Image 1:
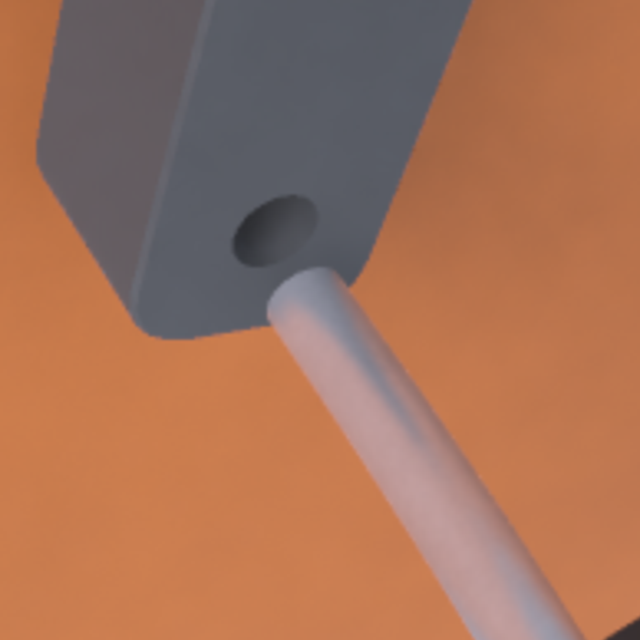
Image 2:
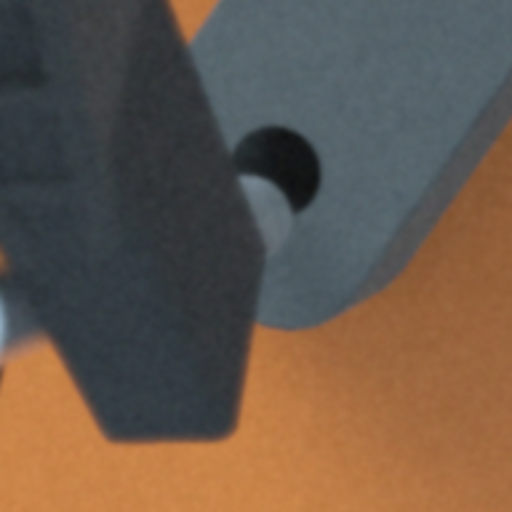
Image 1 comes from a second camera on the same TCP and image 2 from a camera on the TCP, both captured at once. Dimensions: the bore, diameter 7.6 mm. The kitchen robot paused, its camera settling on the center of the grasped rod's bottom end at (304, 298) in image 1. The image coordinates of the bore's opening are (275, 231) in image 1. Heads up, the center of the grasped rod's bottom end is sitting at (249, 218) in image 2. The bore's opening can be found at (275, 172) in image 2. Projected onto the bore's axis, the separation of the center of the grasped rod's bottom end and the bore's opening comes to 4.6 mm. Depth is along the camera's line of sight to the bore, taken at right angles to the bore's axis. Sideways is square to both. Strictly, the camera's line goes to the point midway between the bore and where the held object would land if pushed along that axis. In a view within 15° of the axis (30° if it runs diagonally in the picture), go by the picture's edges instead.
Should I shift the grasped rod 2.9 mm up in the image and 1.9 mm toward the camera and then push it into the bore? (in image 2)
Yes. It's already straight, so go ahead.
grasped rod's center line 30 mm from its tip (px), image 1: (501, 593)
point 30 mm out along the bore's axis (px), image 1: (472, 517)
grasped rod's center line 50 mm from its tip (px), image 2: (15, 296)
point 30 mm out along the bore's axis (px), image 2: (162, 202)
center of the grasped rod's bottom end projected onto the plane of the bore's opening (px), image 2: (264, 213)
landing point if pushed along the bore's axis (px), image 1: (277, 260)
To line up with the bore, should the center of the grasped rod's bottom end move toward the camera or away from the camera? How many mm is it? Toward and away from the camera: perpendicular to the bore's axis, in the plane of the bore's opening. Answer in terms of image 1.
toward, 3.3 mm
